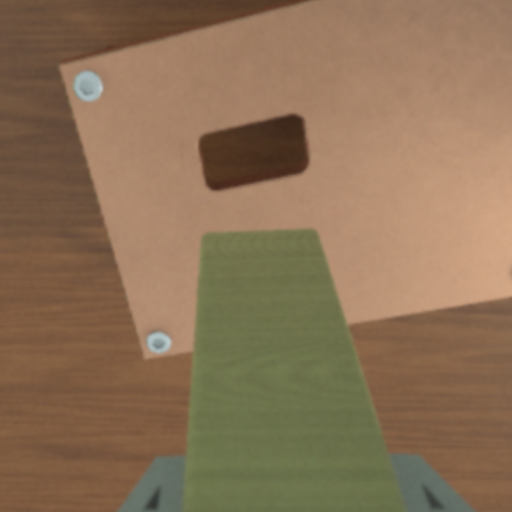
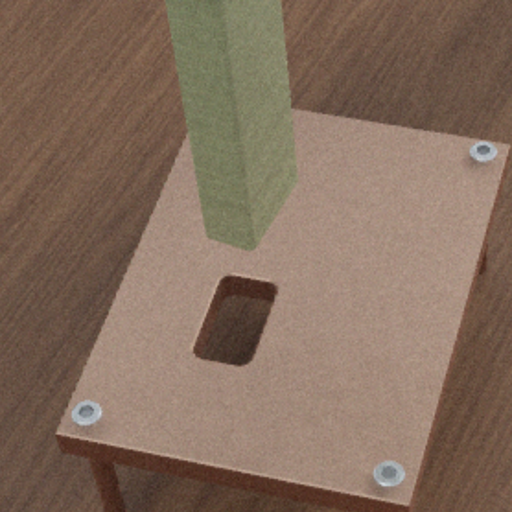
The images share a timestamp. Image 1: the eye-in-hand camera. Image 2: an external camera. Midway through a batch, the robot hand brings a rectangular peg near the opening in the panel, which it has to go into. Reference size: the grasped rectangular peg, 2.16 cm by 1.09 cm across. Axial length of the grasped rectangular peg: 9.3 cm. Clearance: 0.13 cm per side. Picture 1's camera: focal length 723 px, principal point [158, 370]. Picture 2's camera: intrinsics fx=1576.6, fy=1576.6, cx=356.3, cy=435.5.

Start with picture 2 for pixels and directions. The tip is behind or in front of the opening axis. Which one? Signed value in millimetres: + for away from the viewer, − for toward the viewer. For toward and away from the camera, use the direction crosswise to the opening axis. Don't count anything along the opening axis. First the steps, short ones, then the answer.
Picture 2: tip at [253, 210], opening at [235, 318]
Picture 1: tip at [259, 255], opening at [253, 154]
Let g be the gap along the axis, d the offset away from picture 2's camera, and s the offset to the right in picture 2
s ≈ 6.7 mm
In picture 2 it looks 20.6 mm out along the axis: 0.63 g + 0.78 d - 0.01 s = 20.6
In picture 1 it looks -1.6 mm across the axis (right is positive): 0.91 d + 0.42 s = -1.6
Solving: g = 38.8 mm, d = -4.9 mm
Answer: -4.9

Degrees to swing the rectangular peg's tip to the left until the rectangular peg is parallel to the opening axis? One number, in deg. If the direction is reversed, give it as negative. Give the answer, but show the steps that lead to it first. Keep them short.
Tip at [253, 210]
50 mm back along its center line: [226, 13]
If it were straight, that would be at [229, 13]
The difference has a component of 2.6 px to the left
At about 5.8 px/mm, that's 2.6 / 5.8 = 0.4 mm
Its rear end leans asin(0.4 / 50) = 0° that way
Answer: 0

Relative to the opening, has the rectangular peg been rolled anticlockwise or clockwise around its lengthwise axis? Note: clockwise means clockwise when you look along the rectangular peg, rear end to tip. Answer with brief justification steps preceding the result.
Across its tip, its midline runs from [234, 204] to [272, 216]
Matched to the opening, that would run from [232, 207] to [273, 214]
So it's rolled about 10° clockwise
Answer: clockwise
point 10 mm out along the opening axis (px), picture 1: [255, 167]
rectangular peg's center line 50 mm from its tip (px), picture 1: [275, 405]
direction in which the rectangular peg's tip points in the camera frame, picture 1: [0.07, -0.52, 0.85]
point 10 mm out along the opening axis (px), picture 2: [230, 289]
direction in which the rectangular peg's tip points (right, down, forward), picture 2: [0.04, 0.56, 0.82]
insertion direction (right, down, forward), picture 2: [0.03, 0.56, 0.83]
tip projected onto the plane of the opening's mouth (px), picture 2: [267, 331]
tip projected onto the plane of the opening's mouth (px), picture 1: [251, 189]

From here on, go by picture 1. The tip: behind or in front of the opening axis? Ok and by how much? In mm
behind, 8.1 mm

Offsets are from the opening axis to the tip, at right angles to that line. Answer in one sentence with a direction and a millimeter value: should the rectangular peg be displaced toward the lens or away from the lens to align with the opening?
It should be displaced 8.1 mm toward the lens.
